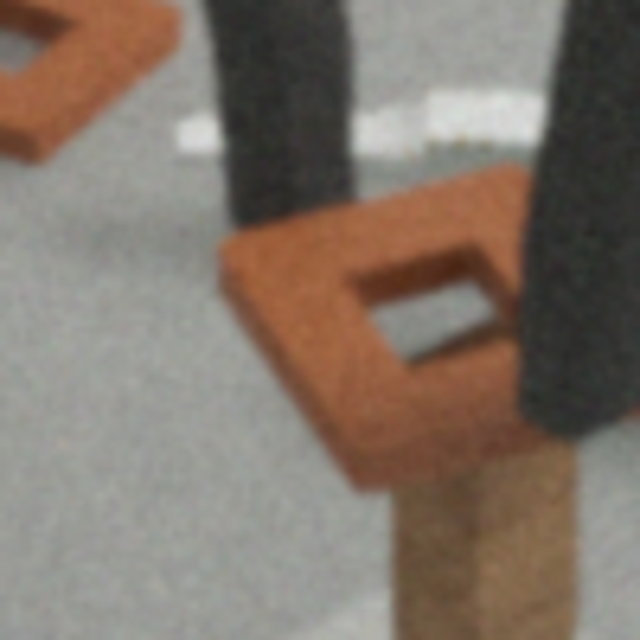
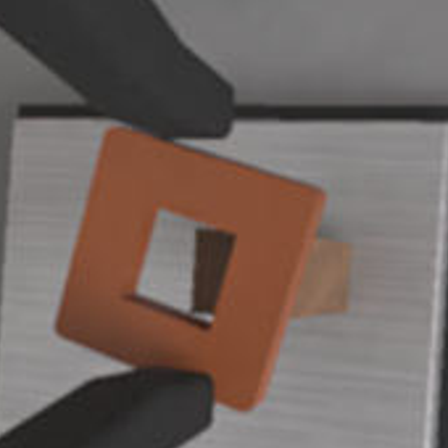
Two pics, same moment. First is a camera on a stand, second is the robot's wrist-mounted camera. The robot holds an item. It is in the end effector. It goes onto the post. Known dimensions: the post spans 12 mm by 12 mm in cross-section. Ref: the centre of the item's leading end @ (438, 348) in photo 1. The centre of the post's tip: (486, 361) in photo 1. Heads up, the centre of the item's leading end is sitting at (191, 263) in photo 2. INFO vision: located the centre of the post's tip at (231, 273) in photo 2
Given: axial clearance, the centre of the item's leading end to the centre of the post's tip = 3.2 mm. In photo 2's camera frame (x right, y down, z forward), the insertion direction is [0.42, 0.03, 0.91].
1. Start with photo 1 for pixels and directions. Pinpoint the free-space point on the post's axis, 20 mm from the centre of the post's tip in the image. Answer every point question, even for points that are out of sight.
(487, 174)
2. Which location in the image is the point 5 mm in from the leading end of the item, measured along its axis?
(442, 305)
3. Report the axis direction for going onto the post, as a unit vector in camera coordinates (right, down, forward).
[-0.04, 0.85, 0.52]
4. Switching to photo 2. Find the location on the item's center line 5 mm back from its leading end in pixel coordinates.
(177, 267)
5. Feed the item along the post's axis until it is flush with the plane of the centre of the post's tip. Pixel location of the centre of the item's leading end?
(199, 263)
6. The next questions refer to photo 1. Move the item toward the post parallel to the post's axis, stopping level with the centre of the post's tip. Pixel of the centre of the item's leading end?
(438, 377)
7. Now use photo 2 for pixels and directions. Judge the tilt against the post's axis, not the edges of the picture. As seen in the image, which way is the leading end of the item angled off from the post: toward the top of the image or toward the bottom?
top
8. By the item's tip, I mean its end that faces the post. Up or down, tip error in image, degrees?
Up 6.6°
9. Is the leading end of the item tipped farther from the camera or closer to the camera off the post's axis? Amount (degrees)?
Closer, 0.7°
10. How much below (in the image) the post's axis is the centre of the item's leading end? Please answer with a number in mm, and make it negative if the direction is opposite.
-1.2
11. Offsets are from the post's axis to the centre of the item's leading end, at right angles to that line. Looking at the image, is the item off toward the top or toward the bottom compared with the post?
It's off toward the top of the image.
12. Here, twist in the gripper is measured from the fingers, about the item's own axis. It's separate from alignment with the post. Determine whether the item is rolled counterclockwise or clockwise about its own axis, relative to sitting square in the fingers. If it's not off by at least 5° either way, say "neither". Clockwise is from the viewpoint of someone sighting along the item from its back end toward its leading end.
Clockwise
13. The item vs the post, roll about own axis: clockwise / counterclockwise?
Clockwise
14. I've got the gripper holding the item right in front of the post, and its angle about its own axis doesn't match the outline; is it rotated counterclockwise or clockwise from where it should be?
It's rotated 15.2° clockwise from where it should be.
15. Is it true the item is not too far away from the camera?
No
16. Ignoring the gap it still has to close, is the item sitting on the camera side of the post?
No
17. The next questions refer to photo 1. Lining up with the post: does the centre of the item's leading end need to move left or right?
Right
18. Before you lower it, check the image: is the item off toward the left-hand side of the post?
Yes
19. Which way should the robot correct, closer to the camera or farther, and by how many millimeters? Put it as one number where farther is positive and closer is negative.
+2.4 mm
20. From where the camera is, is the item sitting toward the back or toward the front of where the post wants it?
front
